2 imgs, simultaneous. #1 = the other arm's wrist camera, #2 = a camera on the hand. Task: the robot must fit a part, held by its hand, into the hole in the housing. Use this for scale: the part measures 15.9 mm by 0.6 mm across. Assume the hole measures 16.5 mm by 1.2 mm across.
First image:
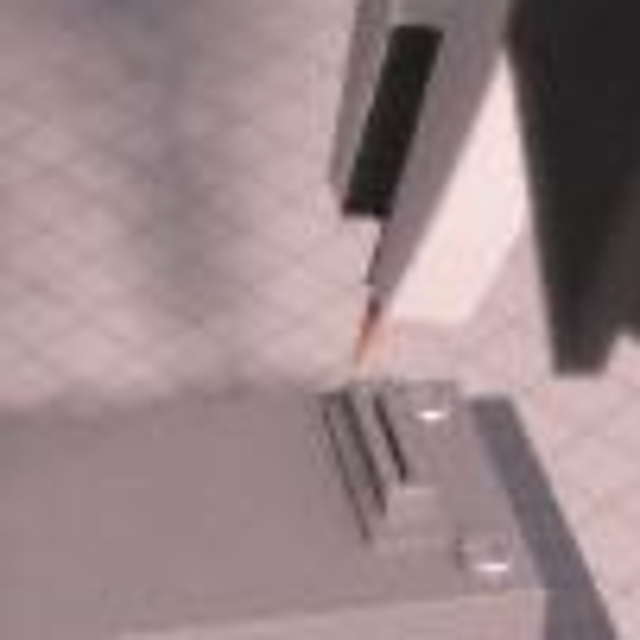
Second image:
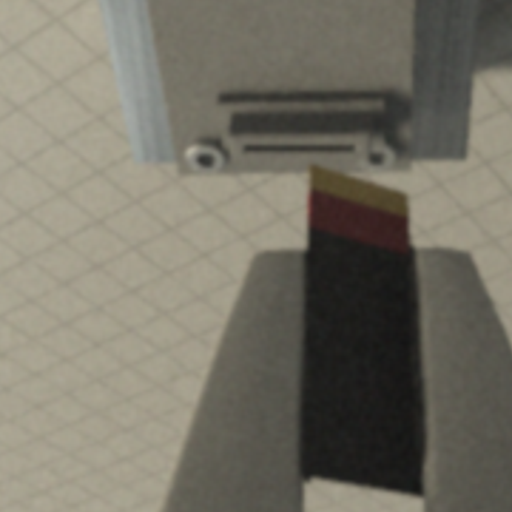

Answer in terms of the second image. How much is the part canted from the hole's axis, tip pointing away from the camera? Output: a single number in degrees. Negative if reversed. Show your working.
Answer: Tip at (359, 179)
30 mm back along its center line: (362, 388)
If it were straight, that would be at (362, 369)
The difference has a component of 22.5 px away from the camera
At about 4.68 px/mm, that's 22.5 / 4.68 = 4.8 mm
Its back end leans asin(4.8 / 30) = 9° that way, so its tip points toward the camera
Answer: -9

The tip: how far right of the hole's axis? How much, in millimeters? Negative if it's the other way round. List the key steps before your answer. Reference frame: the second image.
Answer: Tip at (359, 179), hole at (300, 149)
Gap along the axis ≈ 6.6 mm
Pushed straight in, it lands at (358, 146)
Its miss has a component of 58.3 px right
Scale that way ≈ 6.76 px/mm
Offset = 58.3 / 6.76 = 8.6 mm
Answer: +8.6

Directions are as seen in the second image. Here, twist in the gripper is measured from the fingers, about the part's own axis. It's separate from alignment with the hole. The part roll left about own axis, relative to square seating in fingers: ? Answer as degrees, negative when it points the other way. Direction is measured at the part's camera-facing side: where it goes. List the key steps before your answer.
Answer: Across its tip, its midline runs from (310, 164) to (406, 194)
Square in the fingers, that would run from (304, 180) to (414, 179)
So it's rolled about 30° right
Answer: -30

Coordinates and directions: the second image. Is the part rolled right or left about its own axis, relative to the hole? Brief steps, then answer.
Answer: Across its tip, its midline runs from (310, 164) to (406, 194)
Matched to the hole, that would run from (304, 180) to (414, 179)
So it's rolled about 30° right
Answer: Right

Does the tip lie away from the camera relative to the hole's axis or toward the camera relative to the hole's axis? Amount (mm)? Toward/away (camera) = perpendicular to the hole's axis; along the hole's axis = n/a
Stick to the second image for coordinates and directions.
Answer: Toward, 0.8 mm

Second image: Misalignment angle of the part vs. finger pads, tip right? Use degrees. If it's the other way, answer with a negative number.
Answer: 0
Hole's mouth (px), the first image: (388, 431)
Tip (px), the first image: (370, 342)
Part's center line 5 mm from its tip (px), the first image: (378, 308)
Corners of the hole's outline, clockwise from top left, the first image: (367, 387), (376, 386), (411, 477), (401, 478)
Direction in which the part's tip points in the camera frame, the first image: [-0.12, 0.82, 0.56]
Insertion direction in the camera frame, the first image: [0.04, 0.82, 0.57]
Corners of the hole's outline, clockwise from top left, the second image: (244, 147), (356, 145), (356, 151), (245, 152)
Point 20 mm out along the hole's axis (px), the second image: (294, 258)
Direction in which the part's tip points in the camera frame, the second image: [0.00, -0.74, 0.68]
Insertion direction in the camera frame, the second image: [0.00, -0.62, 0.79]
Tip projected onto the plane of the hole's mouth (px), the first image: (367, 384)

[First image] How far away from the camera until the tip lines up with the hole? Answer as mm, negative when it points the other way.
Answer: -8.2

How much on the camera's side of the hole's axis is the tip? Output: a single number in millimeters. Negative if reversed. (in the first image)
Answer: -8.2
